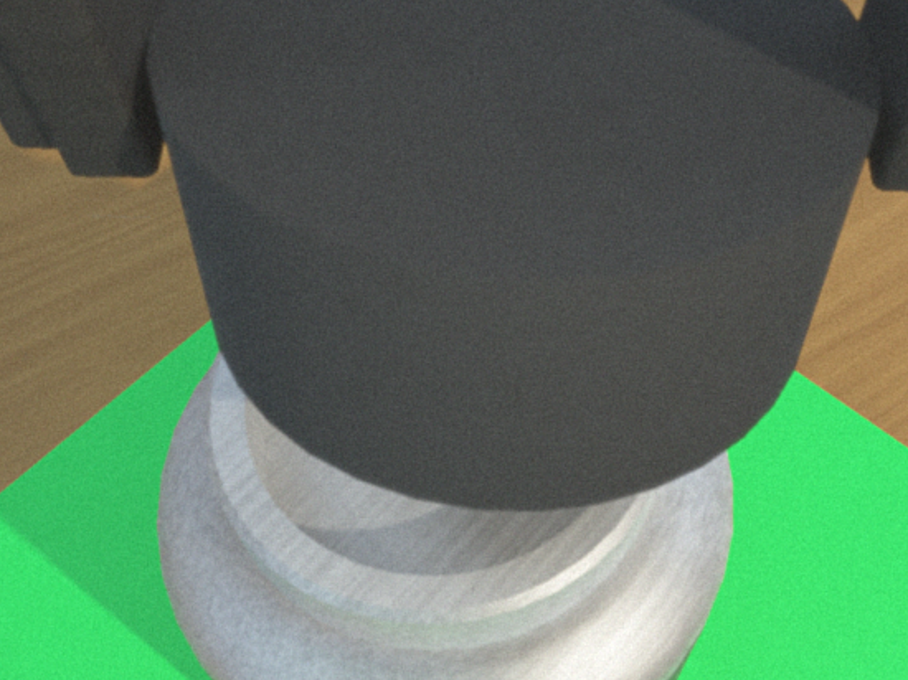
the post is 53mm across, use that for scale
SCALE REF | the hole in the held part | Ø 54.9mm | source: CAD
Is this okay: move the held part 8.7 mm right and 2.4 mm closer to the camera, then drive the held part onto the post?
No. That move goes the wrong way. Swing the held part's tail end 3 deg left and 12 deg closer to the camera, pivoting on its leading end. Move the held part 8.7 mm left and 2.4 mm closer to the camera. Then slide it straight on.

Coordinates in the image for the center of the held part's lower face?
(515, 270)

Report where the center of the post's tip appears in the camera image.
(440, 393)

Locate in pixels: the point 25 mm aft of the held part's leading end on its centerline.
(524, 47)

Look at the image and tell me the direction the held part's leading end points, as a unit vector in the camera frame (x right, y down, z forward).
[-0.08, 0.65, 0.75]

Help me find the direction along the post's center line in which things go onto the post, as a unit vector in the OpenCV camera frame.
[-0.06, 0.49, 0.87]

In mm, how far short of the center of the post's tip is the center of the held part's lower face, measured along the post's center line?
19.9 mm

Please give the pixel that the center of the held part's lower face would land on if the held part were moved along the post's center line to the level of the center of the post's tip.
(515, 370)

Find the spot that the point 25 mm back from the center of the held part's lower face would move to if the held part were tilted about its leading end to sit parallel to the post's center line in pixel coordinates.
(514, 88)

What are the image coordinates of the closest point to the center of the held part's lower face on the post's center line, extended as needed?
(427, 295)
